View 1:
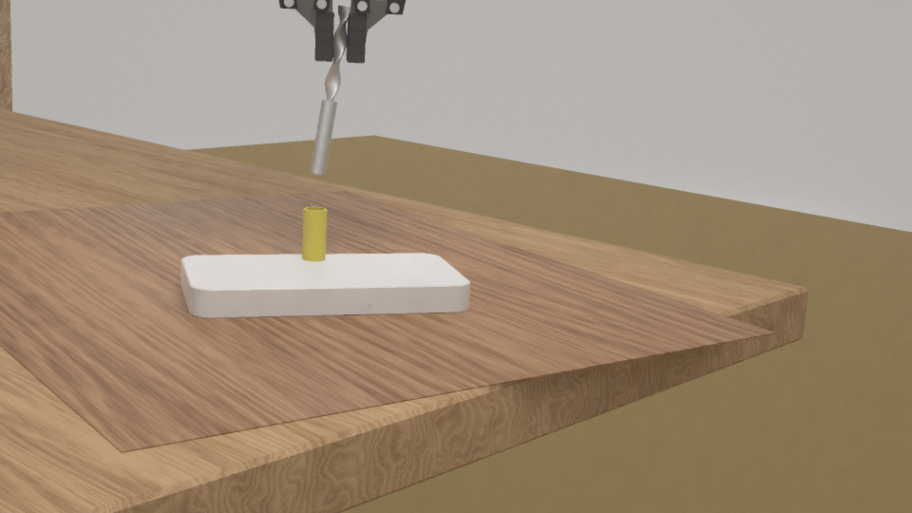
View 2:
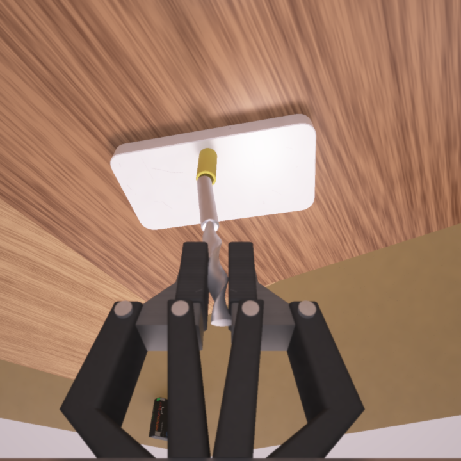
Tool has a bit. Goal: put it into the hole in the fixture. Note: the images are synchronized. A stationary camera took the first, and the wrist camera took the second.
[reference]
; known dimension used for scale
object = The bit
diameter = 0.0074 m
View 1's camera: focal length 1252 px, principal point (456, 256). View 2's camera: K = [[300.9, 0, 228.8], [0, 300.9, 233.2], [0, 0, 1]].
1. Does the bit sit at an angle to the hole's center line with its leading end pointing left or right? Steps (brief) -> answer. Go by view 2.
Leading end at (204, 181)
50 mm back along its center line: (213, 250)
If it were straight, that would be at (196, 260)
The difference has a component of 16.1 px right
At about 2.7 px/mm, that's 16.1 / 2.7 = 6.0 mm
Its rear end leans asin(6.0 / 50) = 7° that way, so its leading end points left
Answer: left
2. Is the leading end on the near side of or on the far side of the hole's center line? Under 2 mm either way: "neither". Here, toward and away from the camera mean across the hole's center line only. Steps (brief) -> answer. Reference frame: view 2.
View 2: leading end at (204, 181), hole at (205, 179)
View 1: leading end at (317, 174), hole at (315, 208)
Let g be the gap along the axis, d the offset away from view 2's camera, and s the offset to the right in view 2
s ≈ -0.9 mm
In view 2 it looks 1.1 mm out along the axis: 0.58 g + 0.82 d = 1.1
In view 1 it looks 16.3 mm out along the axis: 0.98 g - 0.19 d - 0.02 s = 16.3
Solving: g = 14.8 mm, d = -9.2 mm
Answer: near side
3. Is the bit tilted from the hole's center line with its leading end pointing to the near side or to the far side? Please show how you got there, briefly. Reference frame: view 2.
If it were straight, the bit would be seen about 36° from end-on
It's seen about 30° from end-on
Its rear end leans 36 - 30 = 6° to the near side, so its leading end points to the far side
Answer: far side
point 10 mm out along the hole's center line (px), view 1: (316, 188)
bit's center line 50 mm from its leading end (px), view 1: (334, 71)
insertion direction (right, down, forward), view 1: [-0.06, 0.97, 0.22]
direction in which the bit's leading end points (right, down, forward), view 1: [-0.18, 0.98, 0.11]
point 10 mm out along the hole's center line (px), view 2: (204, 190)
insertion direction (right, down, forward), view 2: [0.00, -0.71, 0.70]
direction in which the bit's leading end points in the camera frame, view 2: [-0.13, -0.64, 0.76]
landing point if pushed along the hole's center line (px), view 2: (205, 165)
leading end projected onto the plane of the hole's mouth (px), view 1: (316, 205)
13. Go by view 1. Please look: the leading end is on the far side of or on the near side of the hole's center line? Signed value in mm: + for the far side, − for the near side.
9.2
